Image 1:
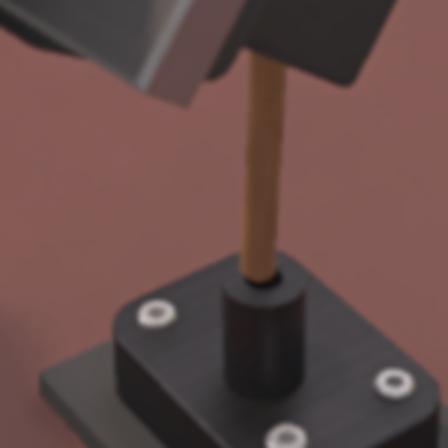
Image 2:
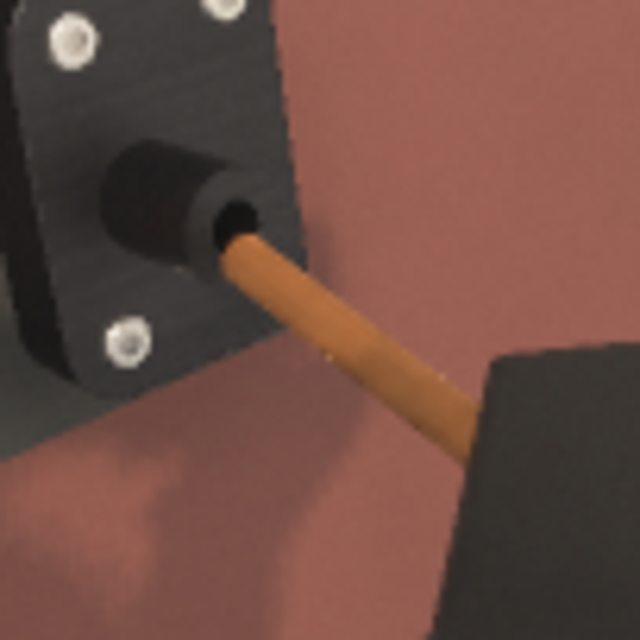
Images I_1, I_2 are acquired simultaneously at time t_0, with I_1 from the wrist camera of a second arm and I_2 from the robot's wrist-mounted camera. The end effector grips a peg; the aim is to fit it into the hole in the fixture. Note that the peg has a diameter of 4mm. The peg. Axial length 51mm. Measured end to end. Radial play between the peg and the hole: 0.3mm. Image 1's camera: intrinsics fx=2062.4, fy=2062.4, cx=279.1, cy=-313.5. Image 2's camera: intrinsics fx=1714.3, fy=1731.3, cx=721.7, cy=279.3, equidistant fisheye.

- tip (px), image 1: x=257, y=266
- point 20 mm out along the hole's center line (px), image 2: x=393, y=283
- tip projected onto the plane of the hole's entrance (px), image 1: x=257, y=289
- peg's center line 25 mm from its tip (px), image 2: x=434, y=407
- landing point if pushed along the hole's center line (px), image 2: x=220, y=249
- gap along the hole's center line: 3.2 mm
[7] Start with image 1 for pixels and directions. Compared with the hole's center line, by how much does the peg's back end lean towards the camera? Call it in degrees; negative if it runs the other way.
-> 12
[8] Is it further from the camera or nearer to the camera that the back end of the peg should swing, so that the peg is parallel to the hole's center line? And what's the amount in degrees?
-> further, 12 degrees
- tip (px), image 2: x=243, y=258
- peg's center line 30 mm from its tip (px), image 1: x=268, y=73
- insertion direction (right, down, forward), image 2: [-0.77, -0.22, 0.60]
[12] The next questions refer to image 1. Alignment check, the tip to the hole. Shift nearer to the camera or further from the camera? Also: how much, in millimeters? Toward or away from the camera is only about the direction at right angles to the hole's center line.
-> further, 2.0 mm
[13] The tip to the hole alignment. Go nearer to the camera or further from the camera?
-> further
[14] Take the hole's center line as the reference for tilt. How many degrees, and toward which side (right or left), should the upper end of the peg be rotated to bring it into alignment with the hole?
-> 2° to the left
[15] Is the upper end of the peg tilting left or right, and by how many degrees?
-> Right, 2 degrees
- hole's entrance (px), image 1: x=263, y=278
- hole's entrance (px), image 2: x=235, y=227
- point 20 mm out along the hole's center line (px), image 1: x=263, y=130
